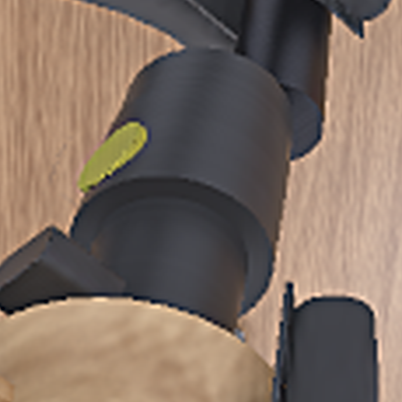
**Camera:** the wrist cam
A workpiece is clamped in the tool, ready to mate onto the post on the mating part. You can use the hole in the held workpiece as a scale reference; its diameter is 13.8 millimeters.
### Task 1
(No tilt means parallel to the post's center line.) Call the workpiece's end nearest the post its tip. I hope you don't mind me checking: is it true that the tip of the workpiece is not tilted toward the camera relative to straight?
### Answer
Yes
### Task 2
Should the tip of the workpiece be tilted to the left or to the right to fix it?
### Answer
The tip should be tilted to the left.
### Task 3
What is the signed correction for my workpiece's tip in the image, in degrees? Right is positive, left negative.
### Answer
-2°
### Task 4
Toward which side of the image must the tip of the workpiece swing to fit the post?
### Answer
Left
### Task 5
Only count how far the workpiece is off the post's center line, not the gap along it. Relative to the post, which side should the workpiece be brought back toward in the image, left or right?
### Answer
Right
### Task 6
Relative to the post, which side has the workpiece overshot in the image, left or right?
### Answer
Left
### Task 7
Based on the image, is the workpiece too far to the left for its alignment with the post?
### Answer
Yes
